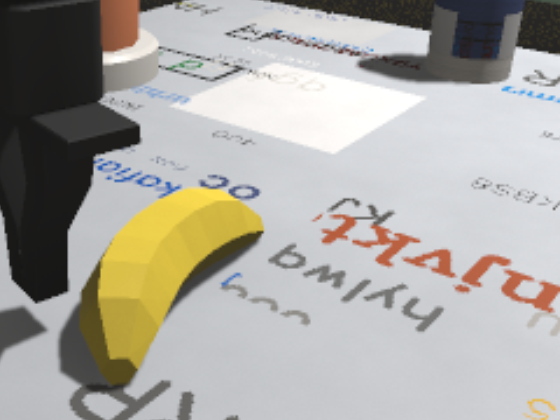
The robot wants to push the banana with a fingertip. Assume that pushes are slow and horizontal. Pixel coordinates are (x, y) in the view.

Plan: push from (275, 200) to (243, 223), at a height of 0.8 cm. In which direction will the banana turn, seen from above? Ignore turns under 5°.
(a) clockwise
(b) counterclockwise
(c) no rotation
c
